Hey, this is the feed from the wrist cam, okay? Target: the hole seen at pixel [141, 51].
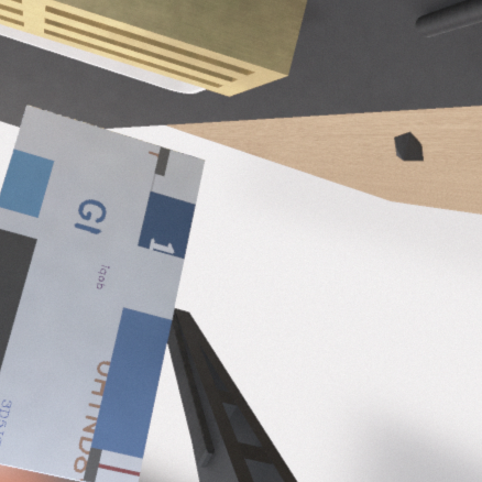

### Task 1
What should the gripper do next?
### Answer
Swing the gripped part's tail end 7.6° further from the camera, pivoting on its leading end. Roll it 4.4° anticlockwise, as seen from its tail end. Move the gripped part 6.2 mm nearer to the camera. Then push it straight in.

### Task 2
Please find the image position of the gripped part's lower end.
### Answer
[117, 133]

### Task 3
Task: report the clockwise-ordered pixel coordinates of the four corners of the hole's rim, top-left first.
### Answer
[44, 17], [238, 79], [231, 82], [44, 23]

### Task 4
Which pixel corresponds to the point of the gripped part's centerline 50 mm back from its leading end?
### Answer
[67, 328]

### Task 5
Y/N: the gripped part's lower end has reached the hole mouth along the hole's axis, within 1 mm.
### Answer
no

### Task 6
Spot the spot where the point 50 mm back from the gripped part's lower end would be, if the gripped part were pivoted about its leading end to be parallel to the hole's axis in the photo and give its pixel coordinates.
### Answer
[62, 321]

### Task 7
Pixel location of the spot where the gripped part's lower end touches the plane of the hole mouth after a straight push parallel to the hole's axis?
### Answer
[139, 56]
